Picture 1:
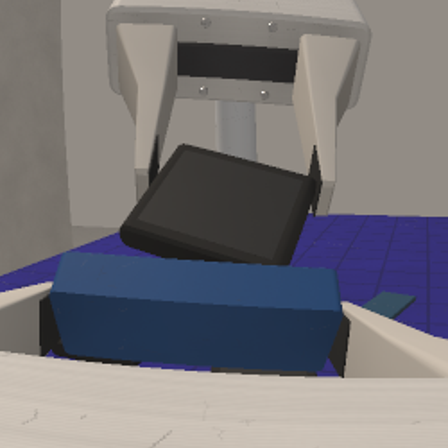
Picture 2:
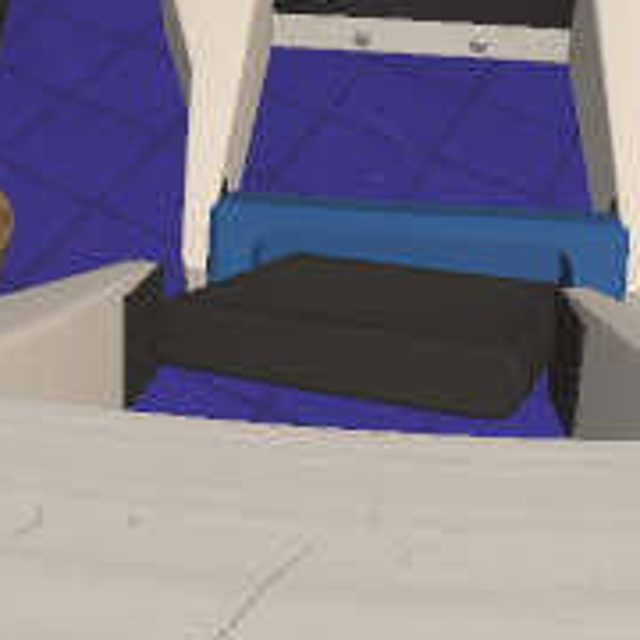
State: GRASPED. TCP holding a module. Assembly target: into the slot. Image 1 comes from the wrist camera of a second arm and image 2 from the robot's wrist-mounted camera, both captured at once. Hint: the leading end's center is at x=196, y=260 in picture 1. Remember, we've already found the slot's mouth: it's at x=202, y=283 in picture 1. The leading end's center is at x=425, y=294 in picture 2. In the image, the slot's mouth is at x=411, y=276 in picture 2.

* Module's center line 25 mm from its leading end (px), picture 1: x=222, y=211
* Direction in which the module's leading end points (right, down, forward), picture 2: [0.34, -0.02, 0.94]
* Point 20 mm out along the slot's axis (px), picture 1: x=205, y=238
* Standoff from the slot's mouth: 10.3 mm
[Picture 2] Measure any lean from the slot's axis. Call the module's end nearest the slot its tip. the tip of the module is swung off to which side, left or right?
right
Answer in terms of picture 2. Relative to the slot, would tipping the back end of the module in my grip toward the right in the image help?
Yes
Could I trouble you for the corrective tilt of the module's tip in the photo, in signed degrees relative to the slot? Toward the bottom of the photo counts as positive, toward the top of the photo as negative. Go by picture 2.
-2°
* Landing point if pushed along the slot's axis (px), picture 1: x=194, y=284
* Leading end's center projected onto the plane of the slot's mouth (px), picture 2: x=424, y=281
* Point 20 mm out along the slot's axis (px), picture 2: x=413, y=302
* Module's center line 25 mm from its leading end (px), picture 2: x=382, y=322
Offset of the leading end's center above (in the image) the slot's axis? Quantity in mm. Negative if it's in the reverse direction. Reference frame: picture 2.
-1.0
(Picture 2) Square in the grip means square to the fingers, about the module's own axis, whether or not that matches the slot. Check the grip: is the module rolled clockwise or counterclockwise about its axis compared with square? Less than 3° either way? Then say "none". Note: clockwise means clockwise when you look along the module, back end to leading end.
none
